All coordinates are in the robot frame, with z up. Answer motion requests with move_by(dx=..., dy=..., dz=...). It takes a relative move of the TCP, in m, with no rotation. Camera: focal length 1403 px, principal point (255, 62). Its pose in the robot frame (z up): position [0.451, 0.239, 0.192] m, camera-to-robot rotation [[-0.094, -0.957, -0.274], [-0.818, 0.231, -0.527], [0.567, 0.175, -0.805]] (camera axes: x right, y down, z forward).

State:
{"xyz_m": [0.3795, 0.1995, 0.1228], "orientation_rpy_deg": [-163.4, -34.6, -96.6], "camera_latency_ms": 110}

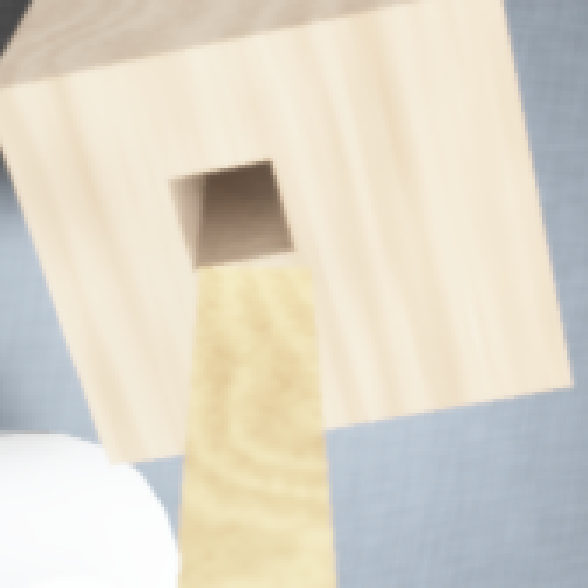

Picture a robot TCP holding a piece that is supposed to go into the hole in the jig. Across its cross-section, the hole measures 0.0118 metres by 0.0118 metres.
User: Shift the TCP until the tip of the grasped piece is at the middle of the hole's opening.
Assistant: move_by(dx=0.0076, dy=-0.0041, dz=-0.0093)
